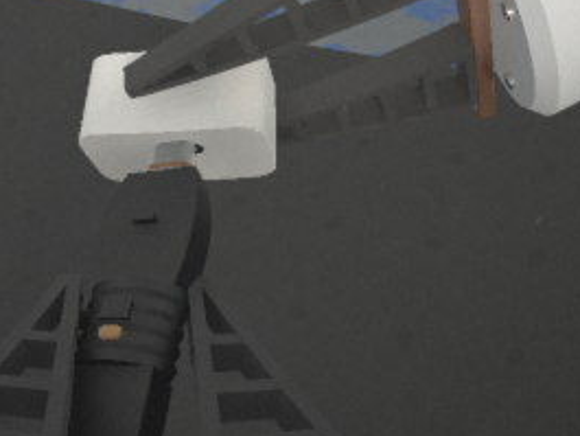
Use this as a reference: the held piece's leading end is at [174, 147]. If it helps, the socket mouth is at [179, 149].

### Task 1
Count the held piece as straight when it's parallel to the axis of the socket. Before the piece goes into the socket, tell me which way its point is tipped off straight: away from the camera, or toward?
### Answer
Away
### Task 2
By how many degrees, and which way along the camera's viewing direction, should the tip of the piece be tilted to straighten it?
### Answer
16.4° toward the camera
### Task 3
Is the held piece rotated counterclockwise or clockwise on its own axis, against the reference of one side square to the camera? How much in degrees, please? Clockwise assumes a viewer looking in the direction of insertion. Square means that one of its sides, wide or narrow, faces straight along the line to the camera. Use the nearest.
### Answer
counterclockwise, 28.2°
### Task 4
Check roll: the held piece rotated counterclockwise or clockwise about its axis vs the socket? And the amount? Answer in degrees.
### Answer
counterclockwise, 7.5°
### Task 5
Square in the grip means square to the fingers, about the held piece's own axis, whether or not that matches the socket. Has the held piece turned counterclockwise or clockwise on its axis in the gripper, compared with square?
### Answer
counterclockwise
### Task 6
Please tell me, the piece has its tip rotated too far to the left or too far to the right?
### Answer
Too far to the right.
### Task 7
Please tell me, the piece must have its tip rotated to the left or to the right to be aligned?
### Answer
To the left.
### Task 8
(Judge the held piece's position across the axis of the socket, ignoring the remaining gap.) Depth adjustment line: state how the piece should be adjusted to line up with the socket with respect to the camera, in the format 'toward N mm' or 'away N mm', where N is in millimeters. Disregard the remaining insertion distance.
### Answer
away 2.5 mm
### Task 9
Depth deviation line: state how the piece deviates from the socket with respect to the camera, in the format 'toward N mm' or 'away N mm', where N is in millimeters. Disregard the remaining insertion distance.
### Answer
toward 2.5 mm
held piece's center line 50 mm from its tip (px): [135, 317]
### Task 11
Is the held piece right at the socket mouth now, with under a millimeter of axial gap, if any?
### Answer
yes
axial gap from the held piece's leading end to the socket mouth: 0.9 mm
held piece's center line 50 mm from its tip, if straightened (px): [156, 341]
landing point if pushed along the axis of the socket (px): [175, 144]
